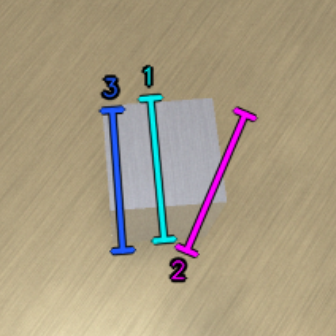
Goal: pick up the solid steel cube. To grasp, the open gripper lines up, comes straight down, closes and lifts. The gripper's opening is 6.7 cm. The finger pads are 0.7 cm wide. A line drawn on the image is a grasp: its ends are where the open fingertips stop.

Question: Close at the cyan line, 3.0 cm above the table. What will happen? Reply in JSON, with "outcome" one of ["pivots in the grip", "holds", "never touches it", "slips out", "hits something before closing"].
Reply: {"outcome": "holds"}
